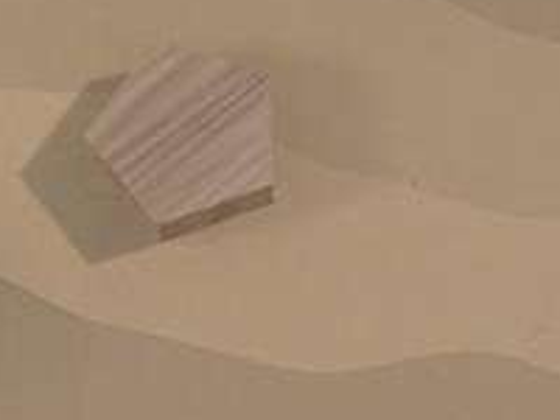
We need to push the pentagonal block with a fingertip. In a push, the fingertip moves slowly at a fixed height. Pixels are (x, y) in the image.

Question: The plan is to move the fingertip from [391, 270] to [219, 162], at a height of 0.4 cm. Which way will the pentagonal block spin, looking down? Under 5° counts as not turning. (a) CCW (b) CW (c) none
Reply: c
